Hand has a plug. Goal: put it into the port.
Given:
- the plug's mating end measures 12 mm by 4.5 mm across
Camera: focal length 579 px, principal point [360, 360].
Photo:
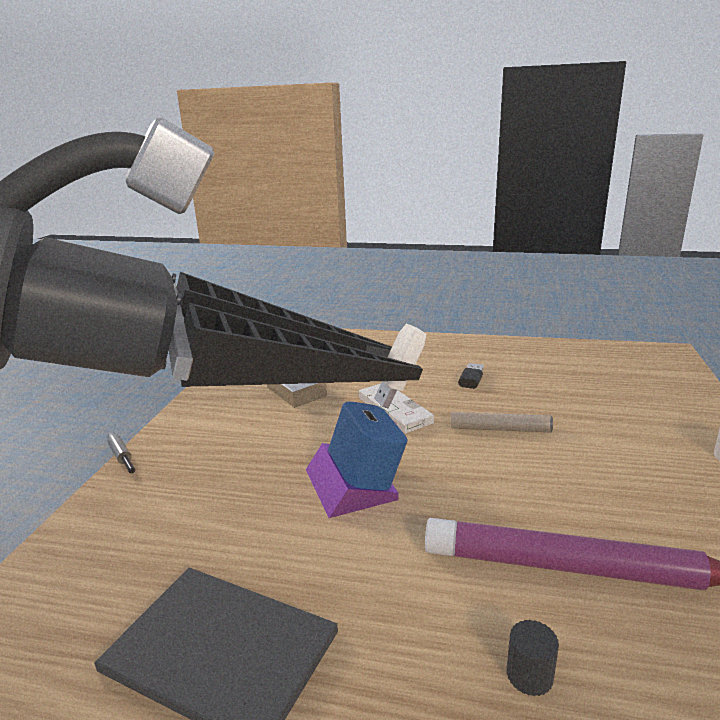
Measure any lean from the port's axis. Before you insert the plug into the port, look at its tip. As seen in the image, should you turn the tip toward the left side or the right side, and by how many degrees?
The right side, 6 degrees
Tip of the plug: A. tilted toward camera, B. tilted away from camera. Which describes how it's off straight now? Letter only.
A
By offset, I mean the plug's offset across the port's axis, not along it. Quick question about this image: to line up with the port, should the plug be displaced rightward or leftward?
It should be displaced leftward.
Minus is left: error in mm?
4 mm
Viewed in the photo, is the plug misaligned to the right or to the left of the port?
Right
